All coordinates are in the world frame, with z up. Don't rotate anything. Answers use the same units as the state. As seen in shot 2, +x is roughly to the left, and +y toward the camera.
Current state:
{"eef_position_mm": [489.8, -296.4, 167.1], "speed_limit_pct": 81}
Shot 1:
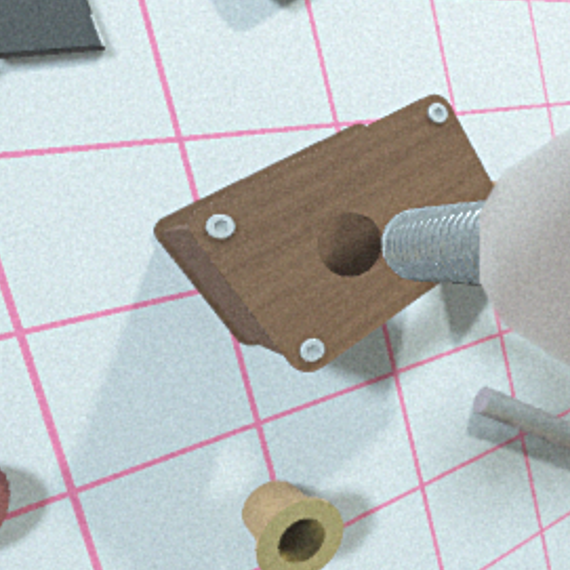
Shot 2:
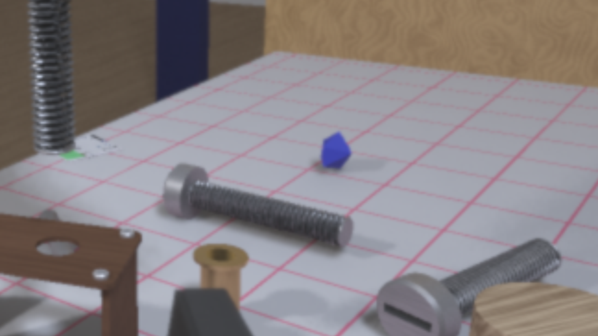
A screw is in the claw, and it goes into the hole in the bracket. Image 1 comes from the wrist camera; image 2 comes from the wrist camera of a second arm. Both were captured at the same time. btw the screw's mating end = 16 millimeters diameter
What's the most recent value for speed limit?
81%

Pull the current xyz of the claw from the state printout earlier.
[489.8, -296.4, 167.1]

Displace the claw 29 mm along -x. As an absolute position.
[460.8, -296.4, 167.1]
